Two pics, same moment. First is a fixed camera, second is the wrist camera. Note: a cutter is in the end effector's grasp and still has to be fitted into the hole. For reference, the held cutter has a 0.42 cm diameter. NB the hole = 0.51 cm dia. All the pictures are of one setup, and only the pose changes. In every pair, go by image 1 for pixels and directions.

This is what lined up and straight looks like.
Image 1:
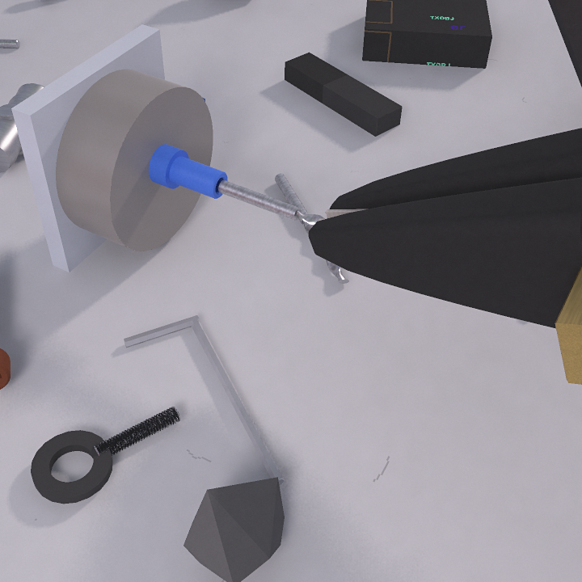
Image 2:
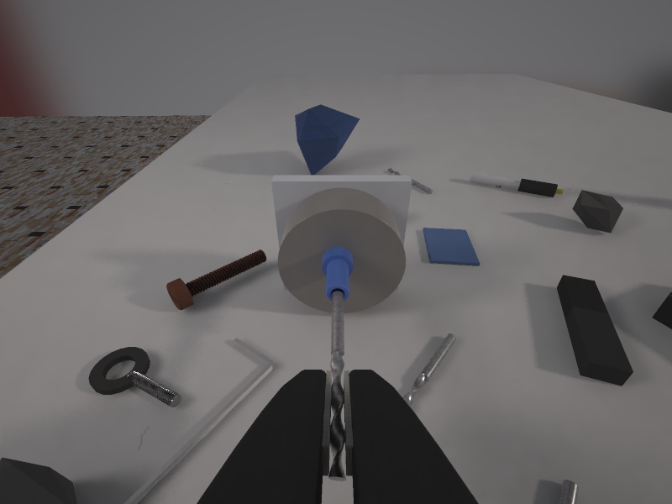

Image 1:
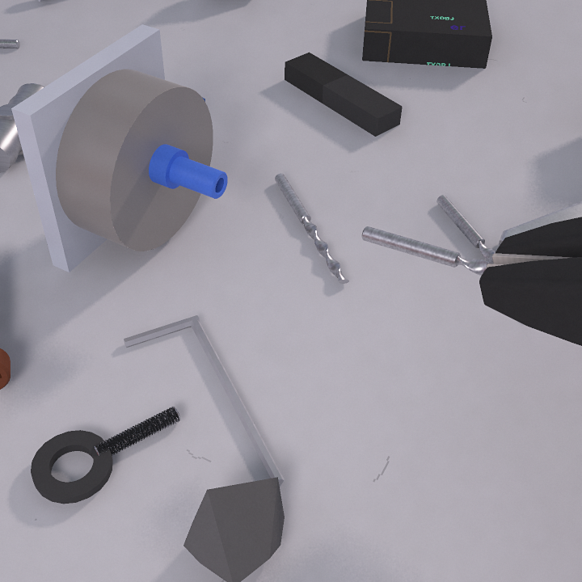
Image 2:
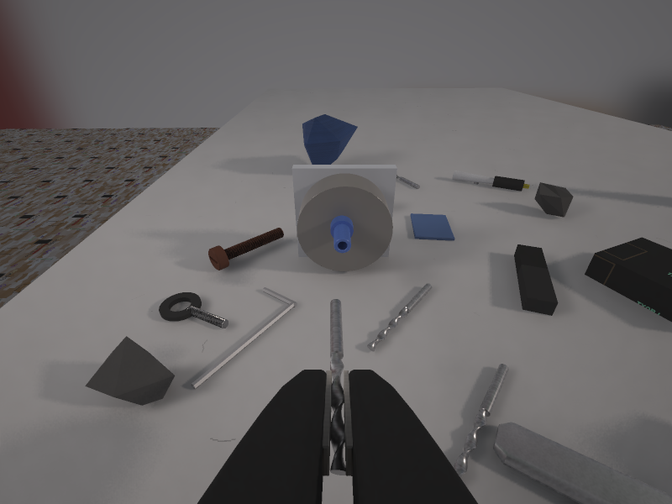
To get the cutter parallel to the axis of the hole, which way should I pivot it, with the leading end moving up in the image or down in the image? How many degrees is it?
Up, 4°

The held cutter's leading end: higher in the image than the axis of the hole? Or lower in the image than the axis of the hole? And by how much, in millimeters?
Higher, 2 mm

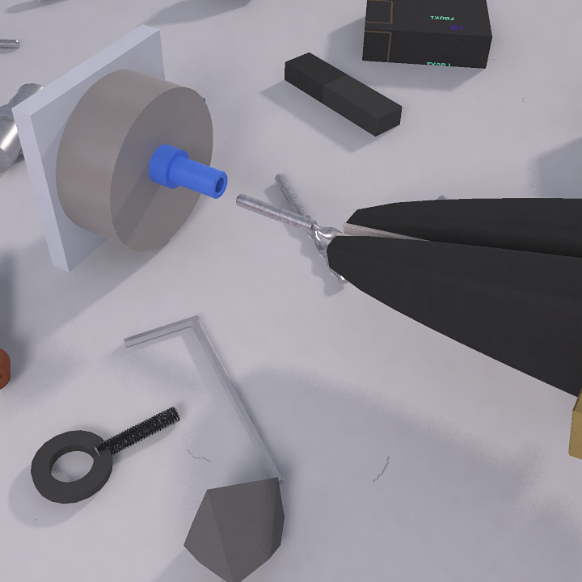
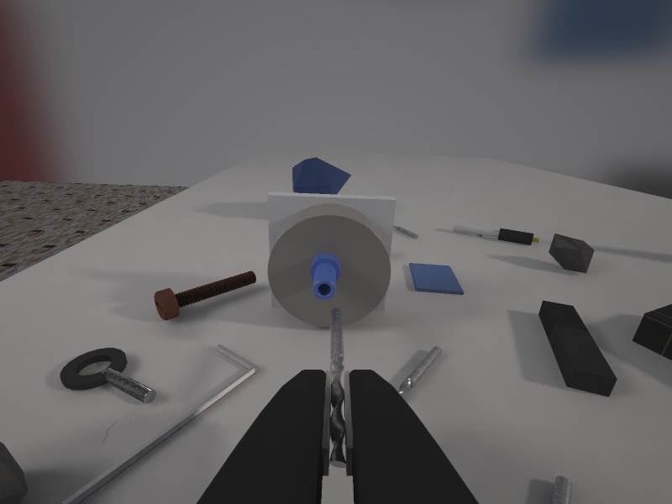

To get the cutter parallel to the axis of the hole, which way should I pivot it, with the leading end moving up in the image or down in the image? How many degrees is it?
0°

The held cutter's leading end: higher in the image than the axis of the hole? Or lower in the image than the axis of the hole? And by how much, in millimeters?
Lower, 2 mm

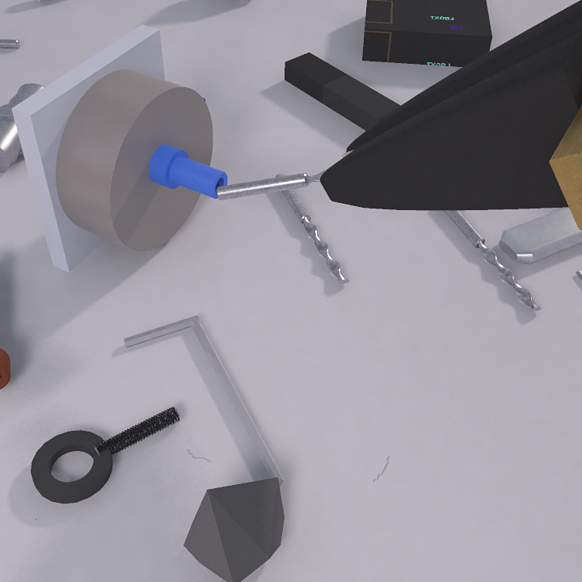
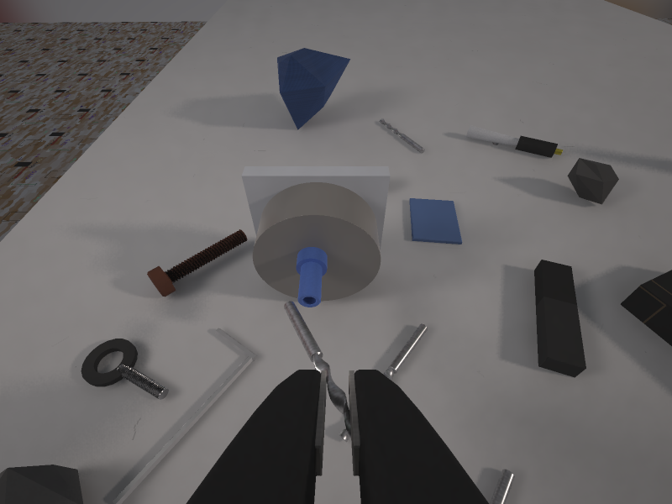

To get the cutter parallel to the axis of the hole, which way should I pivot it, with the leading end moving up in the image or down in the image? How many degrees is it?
Up, 28°

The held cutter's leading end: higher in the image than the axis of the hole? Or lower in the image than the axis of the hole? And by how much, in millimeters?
Lower, 3 mm

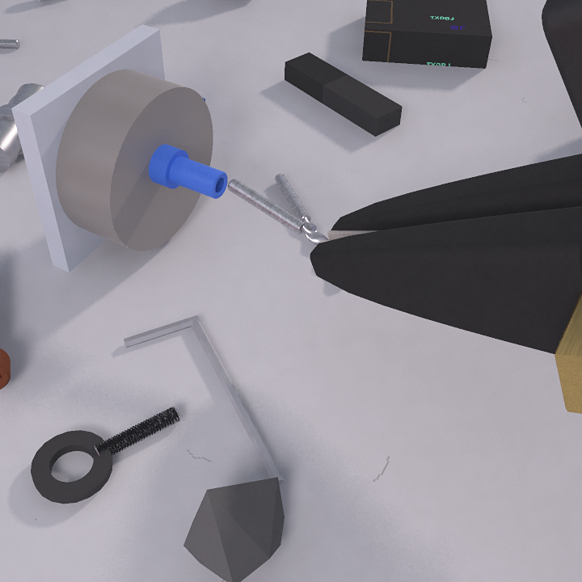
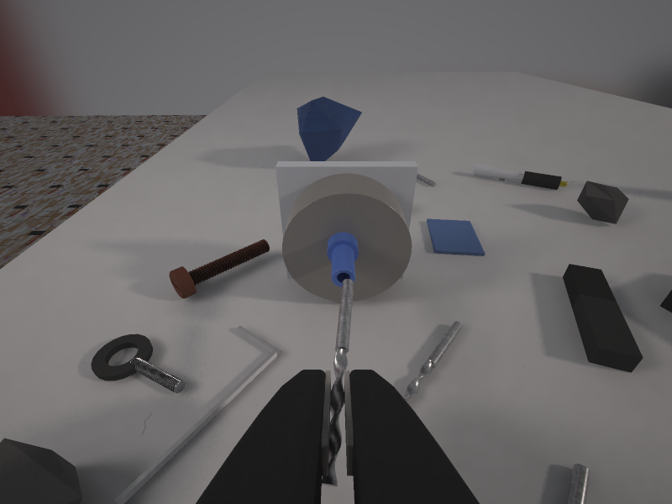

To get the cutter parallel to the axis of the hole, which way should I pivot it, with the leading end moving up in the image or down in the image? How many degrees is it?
Down, 11°

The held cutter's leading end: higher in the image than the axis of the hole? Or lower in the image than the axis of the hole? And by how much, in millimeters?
Higher, 2 mm

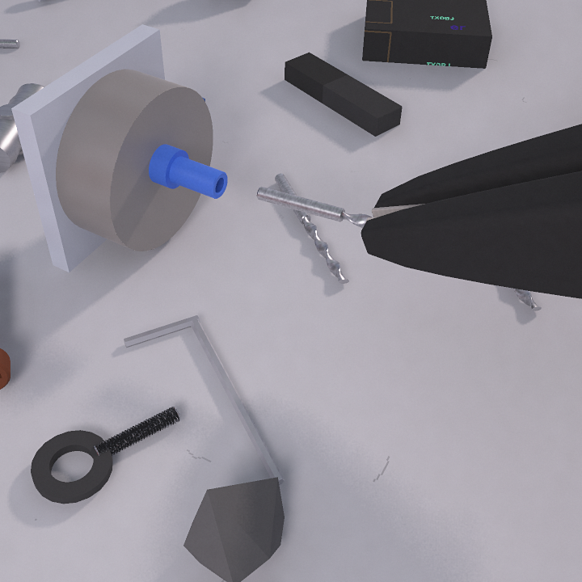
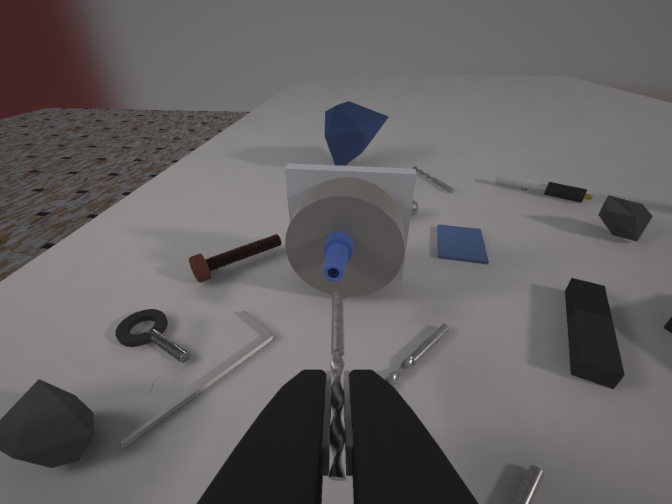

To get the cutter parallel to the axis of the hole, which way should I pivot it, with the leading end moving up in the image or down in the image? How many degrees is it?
Up, 5°

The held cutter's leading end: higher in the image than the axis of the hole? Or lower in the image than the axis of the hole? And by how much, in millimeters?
Higher, 2 mm
